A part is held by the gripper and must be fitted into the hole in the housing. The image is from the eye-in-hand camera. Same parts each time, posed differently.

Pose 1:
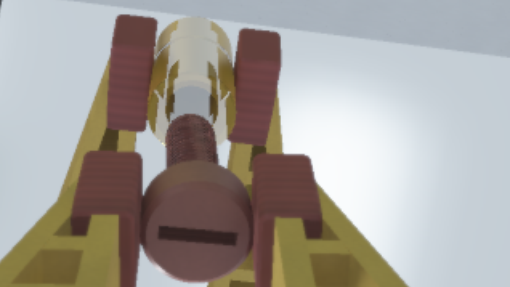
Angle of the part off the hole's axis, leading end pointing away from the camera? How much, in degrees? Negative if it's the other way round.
0
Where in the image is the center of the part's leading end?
(190, 135)
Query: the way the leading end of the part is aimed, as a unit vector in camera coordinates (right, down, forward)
[-0.04, -0.40, 0.92]

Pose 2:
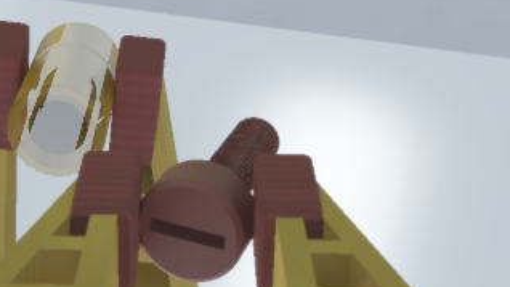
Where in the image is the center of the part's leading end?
(256, 139)
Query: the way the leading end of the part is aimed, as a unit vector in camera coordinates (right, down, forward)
[0.31, -0.37, 0.87]

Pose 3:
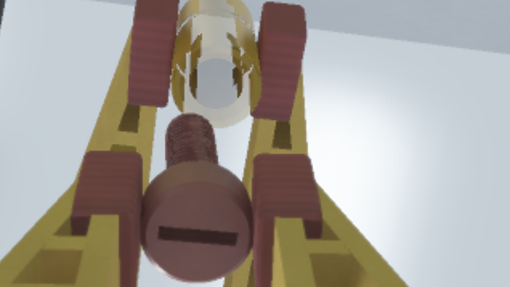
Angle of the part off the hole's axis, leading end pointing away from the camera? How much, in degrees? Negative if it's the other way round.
0
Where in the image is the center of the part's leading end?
(189, 134)
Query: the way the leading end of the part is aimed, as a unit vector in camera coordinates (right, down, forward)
[-0.04, -0.40, 0.91]

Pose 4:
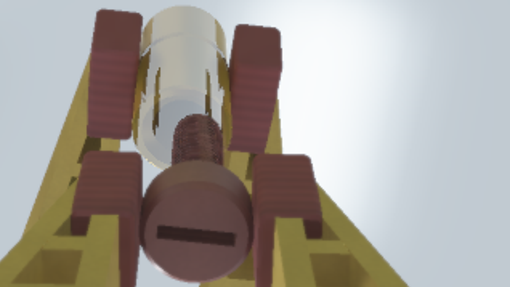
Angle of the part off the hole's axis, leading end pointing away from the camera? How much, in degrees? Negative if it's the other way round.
6
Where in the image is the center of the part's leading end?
(198, 135)
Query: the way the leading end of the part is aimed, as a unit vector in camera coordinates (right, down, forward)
[0.00, -0.40, 0.92]

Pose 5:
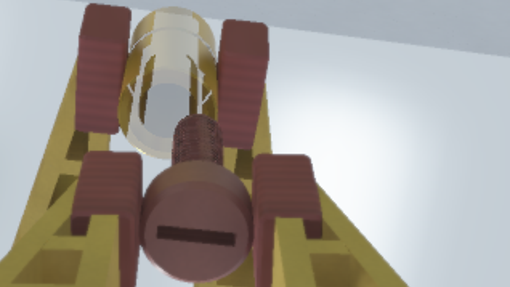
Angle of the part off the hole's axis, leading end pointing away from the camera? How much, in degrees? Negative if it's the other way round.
0
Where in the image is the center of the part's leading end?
(198, 135)
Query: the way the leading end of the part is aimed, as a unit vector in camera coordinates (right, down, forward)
[0.00, -0.40, 0.92]

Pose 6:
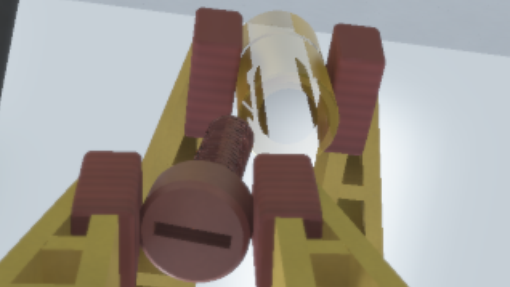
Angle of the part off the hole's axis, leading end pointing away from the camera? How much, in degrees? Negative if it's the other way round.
1
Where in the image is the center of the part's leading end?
(230, 137)
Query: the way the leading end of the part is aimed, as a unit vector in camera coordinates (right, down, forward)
[0.17, -0.39, 0.90]

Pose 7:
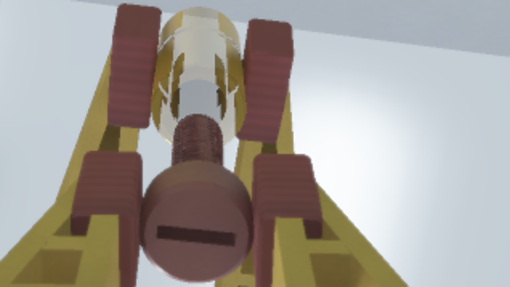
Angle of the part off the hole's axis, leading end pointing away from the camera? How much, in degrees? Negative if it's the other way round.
0
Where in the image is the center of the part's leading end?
(198, 135)
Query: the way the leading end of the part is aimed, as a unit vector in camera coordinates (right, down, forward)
[0.00, -0.40, 0.92]

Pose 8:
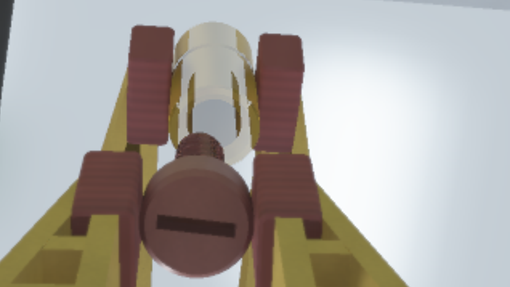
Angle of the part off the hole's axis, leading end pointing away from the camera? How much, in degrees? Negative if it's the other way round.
10
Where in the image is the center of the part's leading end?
(199, 155)
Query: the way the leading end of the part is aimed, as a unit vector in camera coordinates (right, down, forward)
[0.01, -0.27, 0.96]
